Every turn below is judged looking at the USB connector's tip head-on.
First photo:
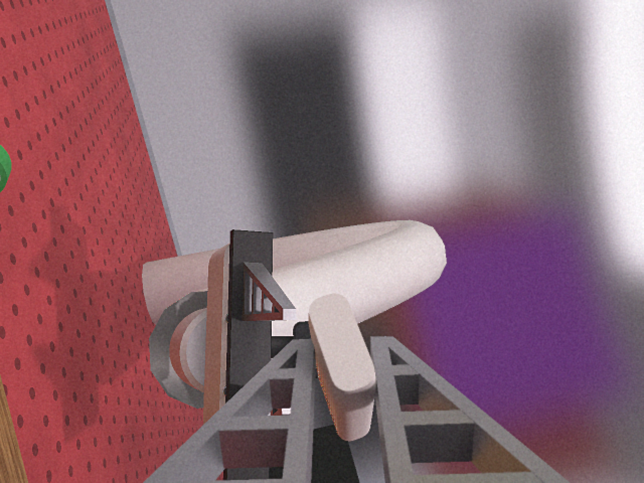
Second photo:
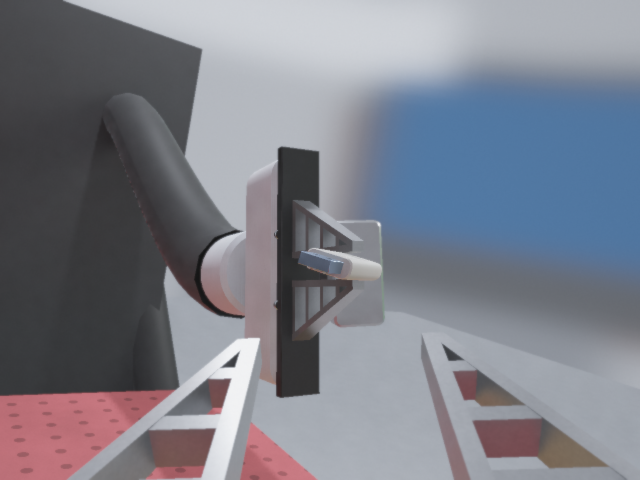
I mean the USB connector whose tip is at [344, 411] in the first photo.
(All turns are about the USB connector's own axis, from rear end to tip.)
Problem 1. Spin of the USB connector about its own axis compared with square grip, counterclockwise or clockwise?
clockwise
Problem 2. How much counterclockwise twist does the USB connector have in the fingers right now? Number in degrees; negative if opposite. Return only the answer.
-18
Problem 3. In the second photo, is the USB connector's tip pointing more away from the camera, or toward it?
toward
